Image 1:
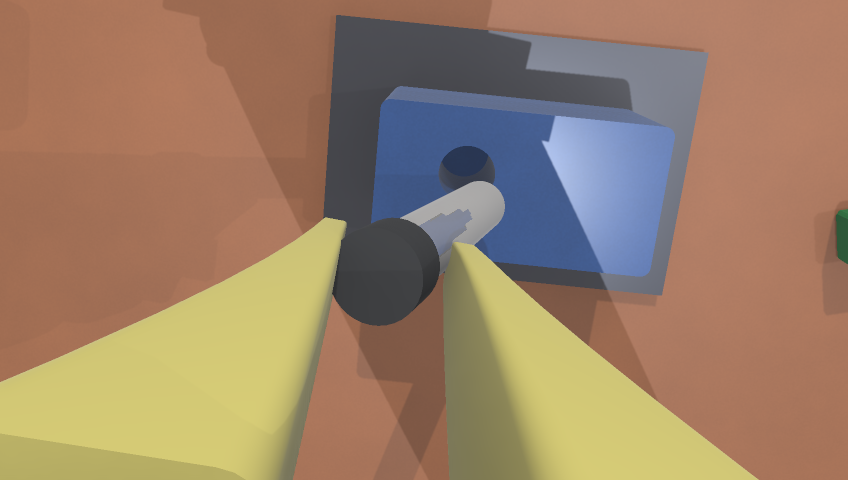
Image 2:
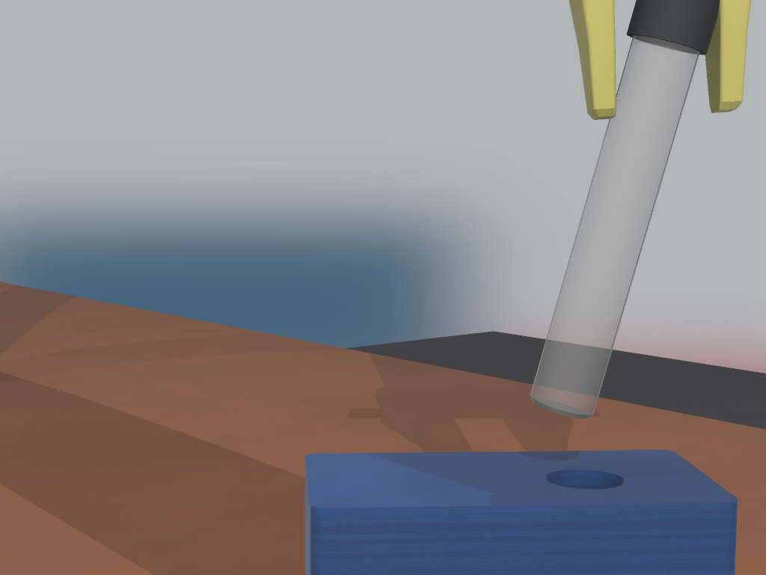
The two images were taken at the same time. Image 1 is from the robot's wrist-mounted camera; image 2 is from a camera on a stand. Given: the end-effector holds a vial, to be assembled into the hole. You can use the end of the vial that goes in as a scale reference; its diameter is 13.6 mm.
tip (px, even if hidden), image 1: [480, 205]
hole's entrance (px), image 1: [466, 174]
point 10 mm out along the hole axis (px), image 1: [467, 180]
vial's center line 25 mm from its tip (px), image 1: [460, 219]
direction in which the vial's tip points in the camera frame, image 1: [0.27, -0.17, 0.95]
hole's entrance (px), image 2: [584, 479]
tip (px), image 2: [560, 408]
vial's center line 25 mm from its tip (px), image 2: [593, 293]
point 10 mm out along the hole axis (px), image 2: [586, 431]
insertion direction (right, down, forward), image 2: [-0.01, 0.99, 0.11]
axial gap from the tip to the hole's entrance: 13.6 mm
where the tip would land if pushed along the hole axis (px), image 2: [559, 472]
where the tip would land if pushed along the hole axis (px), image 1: [478, 195]

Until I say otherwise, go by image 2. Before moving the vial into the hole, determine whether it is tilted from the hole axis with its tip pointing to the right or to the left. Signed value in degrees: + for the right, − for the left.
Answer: -14

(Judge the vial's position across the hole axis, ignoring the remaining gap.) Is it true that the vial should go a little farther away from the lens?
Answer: No

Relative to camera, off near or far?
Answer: Far

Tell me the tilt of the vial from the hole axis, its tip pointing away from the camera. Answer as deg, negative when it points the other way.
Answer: 0

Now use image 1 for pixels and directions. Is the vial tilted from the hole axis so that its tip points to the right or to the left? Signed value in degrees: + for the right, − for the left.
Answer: 14
